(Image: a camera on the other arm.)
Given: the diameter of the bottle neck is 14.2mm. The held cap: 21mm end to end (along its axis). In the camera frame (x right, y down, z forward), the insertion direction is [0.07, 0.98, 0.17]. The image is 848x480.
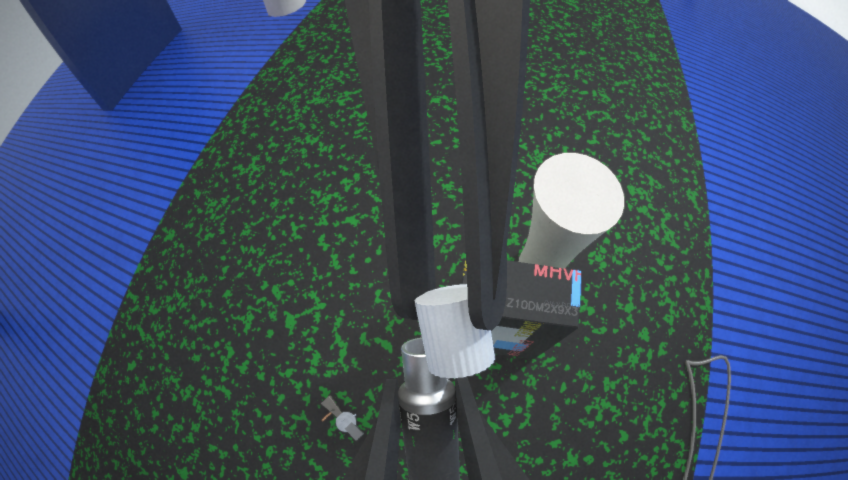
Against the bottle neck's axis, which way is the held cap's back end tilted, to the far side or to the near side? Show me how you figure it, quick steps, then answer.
Leading end at (461, 362)
20 mm back along its center line: (449, 296)
If it were straight, that would be at (458, 296)
The difference has a component of 1.5 px to the far side
At about 1.17 px/mm, that's 1.5 / 1.17 = 1.3 mm
Its back end leans asin(1.3 / 20) = 4° that way, so its leading end points to the near side
=> Far side
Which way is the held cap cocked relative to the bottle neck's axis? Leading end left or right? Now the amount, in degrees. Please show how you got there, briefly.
Leading end at (461, 362)
20 mm back along its center line: (449, 296)
If it were straight, that would be at (458, 296)
The difference has a component of 8.4 px left
At about 3.7 px/mm, that's 8.4 / 3.7 = 2.3 mm
Its back end leans asin(2.3 / 20) = 7° that way, so its leading end points right
=> Right, 7°
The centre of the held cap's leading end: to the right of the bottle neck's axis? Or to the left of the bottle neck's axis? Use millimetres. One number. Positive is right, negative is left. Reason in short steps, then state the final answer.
Leading end at (461, 362), bottle neck at (422, 345)
Gap along the axis ≈ 1.4 mm
Pushed straight on, it lands at (461, 366)
Its miss has a component of 37.3 px right
Scale that way ≈ 3.27 px/mm
Offset = 37.3 / 3.27 = 11.4 mm
=> 11.4
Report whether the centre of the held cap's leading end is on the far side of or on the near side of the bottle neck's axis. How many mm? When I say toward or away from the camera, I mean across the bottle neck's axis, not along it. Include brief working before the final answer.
Leading end at (461, 362), bottle neck at (422, 345)
Gap along the axis ≈ 1.4 mm
Pushed straight on, it lands at (461, 366)
Its miss has a component of 23.3 px to the near side
Scale that way ≈ 1.46 px/mm
Offset = 23.3 / 1.46 = 16.0 mm
=> Near side, 16.0 mm
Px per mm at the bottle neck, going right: 3.1
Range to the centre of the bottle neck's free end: 12.6 cm
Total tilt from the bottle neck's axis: 7°
